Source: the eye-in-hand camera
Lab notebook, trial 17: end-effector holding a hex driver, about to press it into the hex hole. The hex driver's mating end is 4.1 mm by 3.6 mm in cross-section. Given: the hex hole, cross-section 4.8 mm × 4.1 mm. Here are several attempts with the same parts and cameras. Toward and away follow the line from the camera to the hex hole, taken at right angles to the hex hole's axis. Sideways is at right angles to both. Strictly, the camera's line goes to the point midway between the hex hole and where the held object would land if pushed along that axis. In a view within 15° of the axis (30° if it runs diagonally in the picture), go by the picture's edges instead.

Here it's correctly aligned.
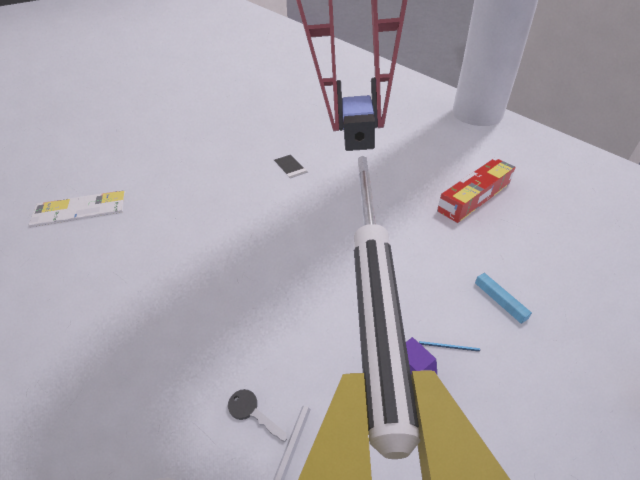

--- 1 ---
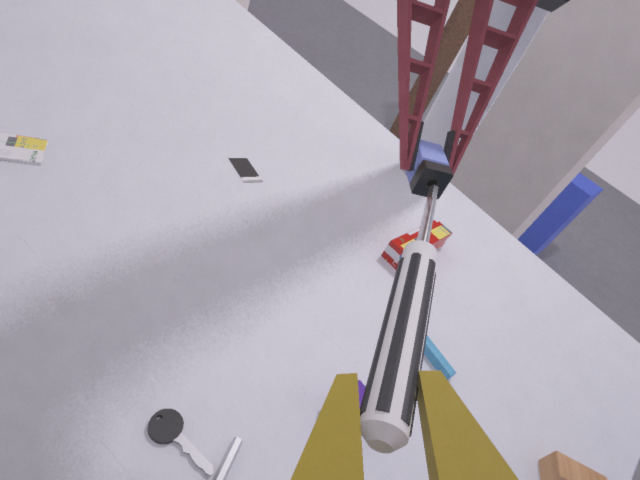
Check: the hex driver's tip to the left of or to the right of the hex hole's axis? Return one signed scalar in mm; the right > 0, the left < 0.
0

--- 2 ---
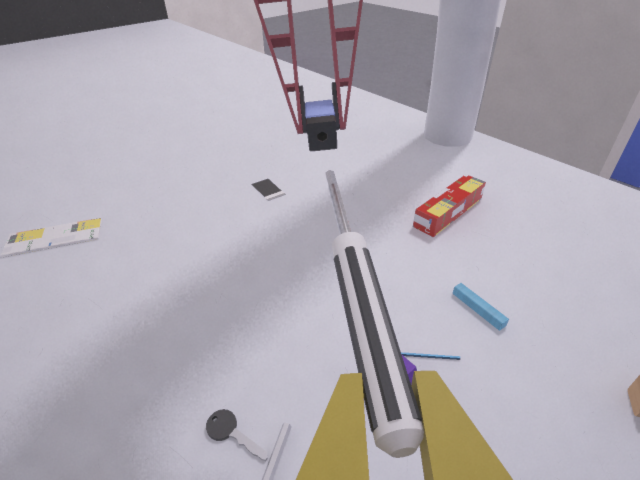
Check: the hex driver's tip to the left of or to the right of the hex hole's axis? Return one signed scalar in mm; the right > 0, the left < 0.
1
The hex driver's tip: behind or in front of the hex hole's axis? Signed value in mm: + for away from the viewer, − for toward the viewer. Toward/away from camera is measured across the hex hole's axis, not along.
4

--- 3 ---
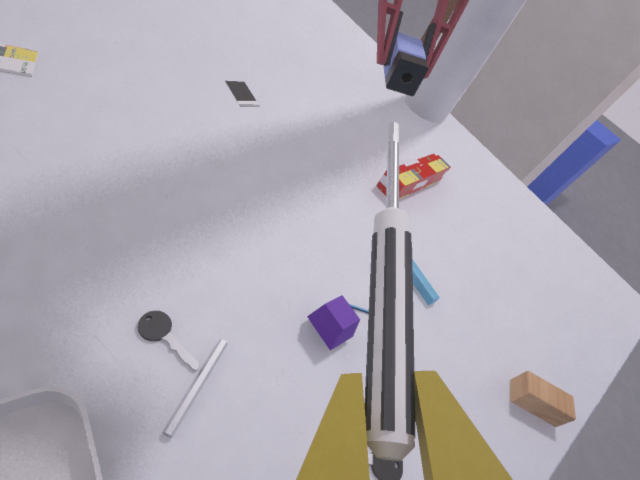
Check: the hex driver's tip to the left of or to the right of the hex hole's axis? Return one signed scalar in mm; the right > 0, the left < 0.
-8

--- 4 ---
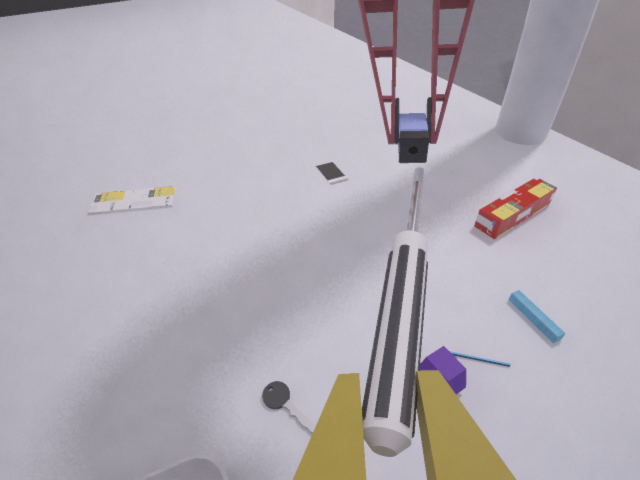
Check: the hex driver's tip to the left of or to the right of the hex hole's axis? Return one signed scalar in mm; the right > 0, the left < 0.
2
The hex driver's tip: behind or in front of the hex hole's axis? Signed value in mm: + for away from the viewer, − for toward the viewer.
-9

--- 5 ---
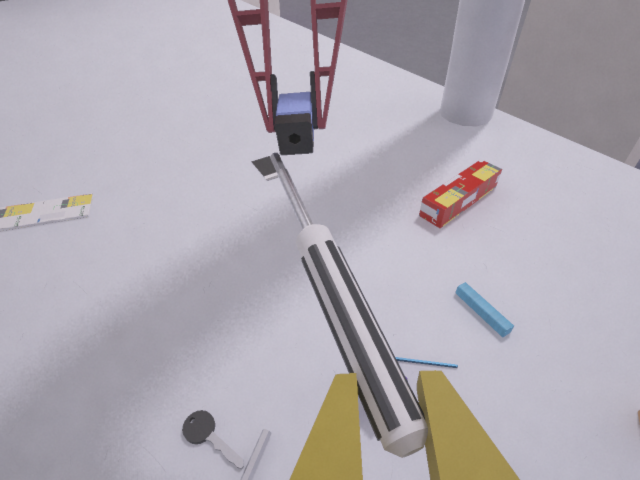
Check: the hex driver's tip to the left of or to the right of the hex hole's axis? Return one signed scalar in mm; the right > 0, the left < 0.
-7
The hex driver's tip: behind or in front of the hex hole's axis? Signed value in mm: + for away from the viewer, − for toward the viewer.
7

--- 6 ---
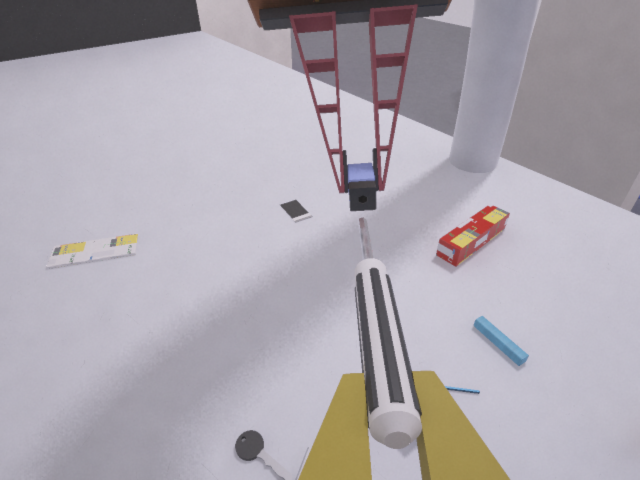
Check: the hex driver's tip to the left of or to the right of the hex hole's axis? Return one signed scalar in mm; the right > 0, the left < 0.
-1
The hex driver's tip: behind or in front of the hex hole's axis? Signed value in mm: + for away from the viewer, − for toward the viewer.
-3

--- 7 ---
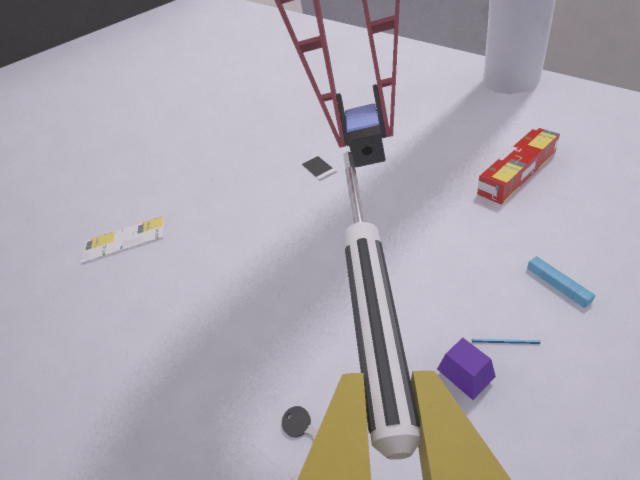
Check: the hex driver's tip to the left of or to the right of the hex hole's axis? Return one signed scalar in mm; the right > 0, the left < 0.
-8
